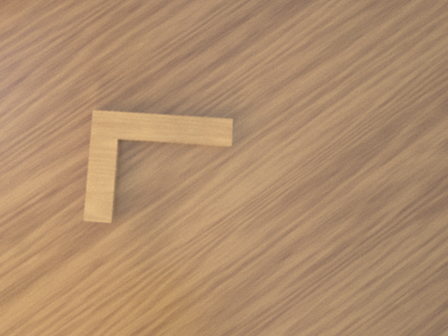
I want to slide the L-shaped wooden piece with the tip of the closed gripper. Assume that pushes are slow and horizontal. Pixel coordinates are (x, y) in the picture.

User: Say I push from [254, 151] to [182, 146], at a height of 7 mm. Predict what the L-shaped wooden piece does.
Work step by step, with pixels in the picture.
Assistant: In the picture, it goes mostly left.
The center of mass is at [140, 146].
The push's line passes through the center of mass.
Pushing left, through the center of mass, slides it with almost no turn.
Answer: It slides along with almost no turn.
